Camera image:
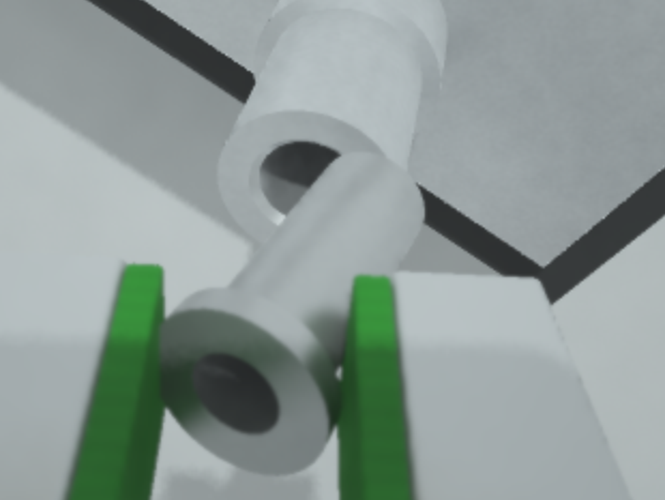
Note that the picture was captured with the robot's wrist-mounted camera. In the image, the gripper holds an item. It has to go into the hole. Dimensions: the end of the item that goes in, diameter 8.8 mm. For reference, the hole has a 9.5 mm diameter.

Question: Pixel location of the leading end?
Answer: [371, 201]

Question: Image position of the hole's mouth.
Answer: [307, 189]

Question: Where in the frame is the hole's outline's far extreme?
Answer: [297, 227]

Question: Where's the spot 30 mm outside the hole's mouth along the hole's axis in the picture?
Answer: [206, 487]

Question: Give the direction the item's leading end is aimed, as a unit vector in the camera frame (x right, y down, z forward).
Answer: [0.41, -0.36, 0.84]

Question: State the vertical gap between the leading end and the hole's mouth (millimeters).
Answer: 7.5

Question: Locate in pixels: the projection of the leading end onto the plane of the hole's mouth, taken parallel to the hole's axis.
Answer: [384, 147]

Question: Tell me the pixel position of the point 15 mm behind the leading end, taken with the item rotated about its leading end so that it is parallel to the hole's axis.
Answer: [338, 346]

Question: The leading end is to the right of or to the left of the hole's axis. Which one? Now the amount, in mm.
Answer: 5.5 mm right

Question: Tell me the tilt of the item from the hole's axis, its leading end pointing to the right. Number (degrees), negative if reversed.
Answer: 14

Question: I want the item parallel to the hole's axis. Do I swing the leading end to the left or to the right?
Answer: Left

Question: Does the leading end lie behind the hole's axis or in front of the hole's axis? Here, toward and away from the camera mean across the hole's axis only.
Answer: In front

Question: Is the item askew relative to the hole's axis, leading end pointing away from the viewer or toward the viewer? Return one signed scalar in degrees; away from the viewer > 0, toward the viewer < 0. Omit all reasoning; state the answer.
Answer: 2

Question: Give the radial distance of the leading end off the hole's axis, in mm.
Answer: 8.9
